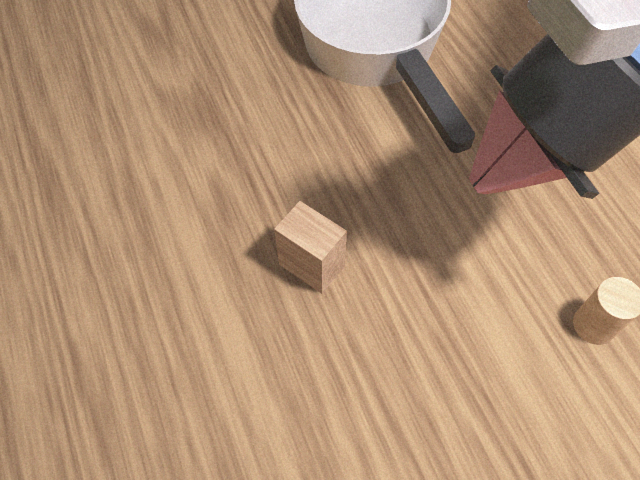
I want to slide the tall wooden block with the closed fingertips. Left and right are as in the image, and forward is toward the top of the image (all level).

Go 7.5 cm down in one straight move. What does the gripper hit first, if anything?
Nothing
